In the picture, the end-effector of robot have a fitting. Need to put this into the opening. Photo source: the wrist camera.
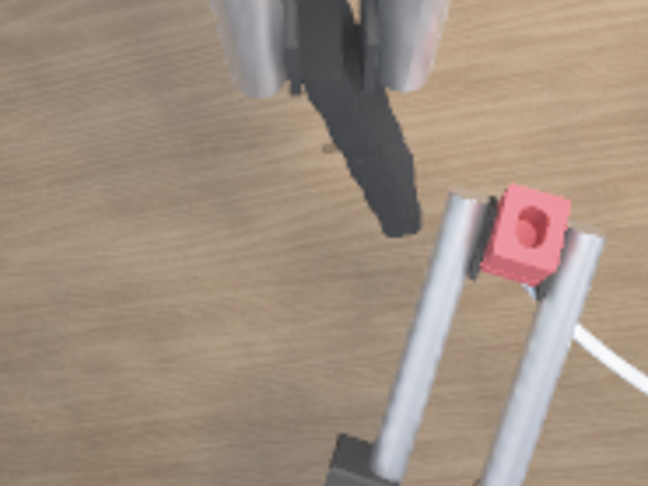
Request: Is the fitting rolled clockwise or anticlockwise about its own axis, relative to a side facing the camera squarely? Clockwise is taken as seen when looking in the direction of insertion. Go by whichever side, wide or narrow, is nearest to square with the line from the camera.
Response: clockwise
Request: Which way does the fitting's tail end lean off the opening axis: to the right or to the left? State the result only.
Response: left
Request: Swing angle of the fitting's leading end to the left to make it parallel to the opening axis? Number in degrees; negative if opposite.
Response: 16.1
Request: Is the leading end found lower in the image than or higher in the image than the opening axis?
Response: higher
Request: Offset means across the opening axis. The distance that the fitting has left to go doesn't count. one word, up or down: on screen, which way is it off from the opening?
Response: up
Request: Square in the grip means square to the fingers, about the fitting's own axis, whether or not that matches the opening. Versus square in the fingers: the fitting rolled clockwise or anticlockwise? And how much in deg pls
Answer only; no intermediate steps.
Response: 1.8 degrees clockwise
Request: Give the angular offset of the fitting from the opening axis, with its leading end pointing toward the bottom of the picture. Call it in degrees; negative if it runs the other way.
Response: 11.5
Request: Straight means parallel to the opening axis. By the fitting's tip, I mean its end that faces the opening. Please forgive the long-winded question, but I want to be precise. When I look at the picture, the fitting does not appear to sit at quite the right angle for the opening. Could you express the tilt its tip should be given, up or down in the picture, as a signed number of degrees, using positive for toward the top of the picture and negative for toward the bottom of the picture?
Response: +11.5°
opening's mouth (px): (532, 226)
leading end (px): (410, 218)
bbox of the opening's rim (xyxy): [516, 206, 548, 247]
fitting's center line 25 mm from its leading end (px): (389, 174)
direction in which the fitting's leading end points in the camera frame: [0.31, 0.52, 0.80]
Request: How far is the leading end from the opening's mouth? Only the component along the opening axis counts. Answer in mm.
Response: Hard to tell from this far: about 0 to 6 mm. A closer look would settle it.
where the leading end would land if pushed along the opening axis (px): (409, 219)
